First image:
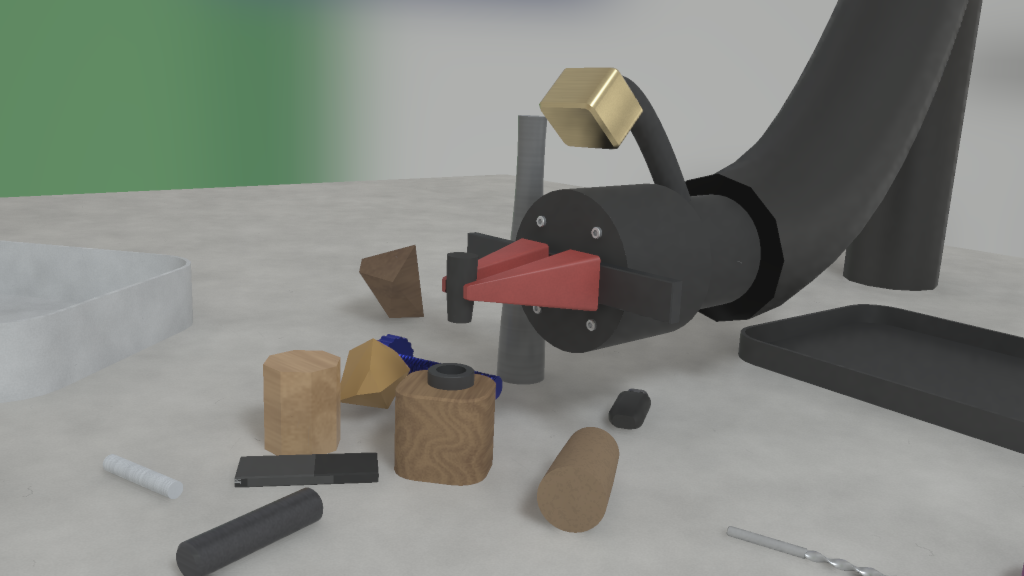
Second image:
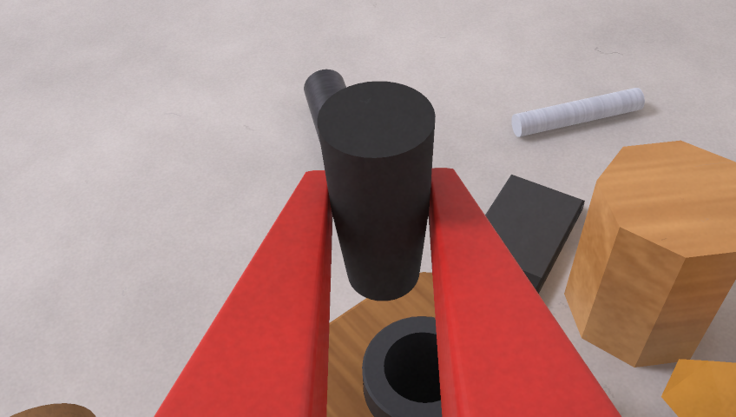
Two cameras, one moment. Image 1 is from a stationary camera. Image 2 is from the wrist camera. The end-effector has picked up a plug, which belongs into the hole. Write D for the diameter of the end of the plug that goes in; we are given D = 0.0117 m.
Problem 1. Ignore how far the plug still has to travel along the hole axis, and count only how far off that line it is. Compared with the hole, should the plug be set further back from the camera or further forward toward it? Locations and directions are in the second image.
Further forward
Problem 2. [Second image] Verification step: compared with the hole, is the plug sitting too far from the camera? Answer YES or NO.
YES
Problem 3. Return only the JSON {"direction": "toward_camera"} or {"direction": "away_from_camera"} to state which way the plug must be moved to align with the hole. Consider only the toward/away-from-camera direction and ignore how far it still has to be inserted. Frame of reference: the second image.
{"direction": "toward_camera"}
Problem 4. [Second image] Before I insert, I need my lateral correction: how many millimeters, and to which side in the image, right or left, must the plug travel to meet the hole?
5.9 mm, right
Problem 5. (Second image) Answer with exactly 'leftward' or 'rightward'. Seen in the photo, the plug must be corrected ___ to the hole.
rightward
